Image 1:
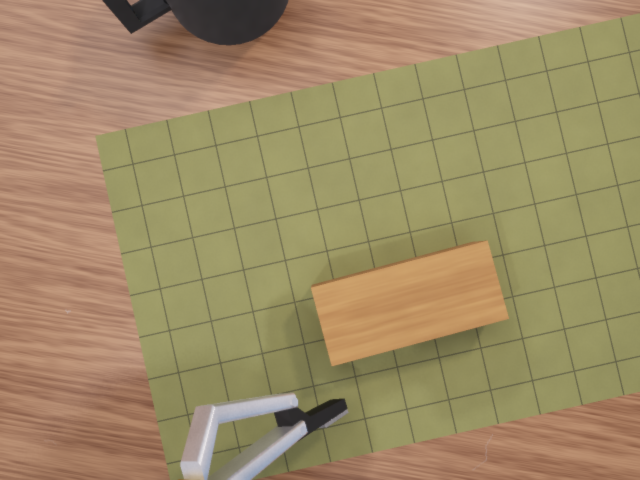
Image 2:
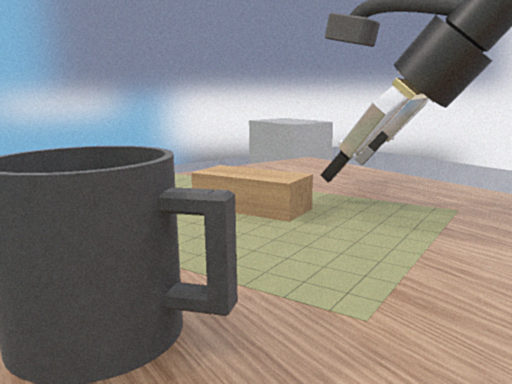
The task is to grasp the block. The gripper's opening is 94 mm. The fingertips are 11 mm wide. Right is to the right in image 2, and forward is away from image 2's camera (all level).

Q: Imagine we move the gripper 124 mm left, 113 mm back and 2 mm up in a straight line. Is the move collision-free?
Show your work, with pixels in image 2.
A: Path of the gripper's tip: (343, 169) to (213, 194)
Height above the table: 24 mm to 27 mm
After 21 mm, a finger hits the block at (312, 174).
Answer: No
